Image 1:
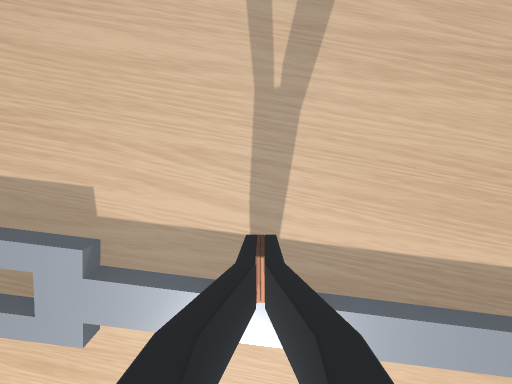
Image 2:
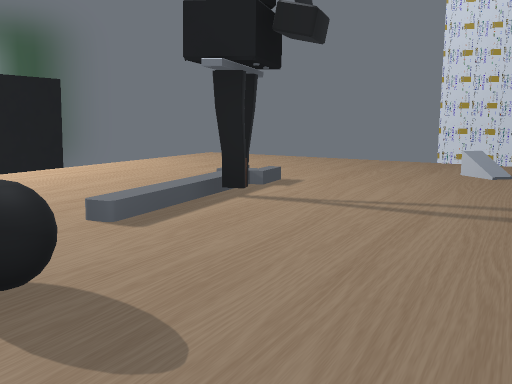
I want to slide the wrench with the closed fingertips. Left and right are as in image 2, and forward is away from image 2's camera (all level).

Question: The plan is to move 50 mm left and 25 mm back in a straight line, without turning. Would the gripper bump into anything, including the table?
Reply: Yes.
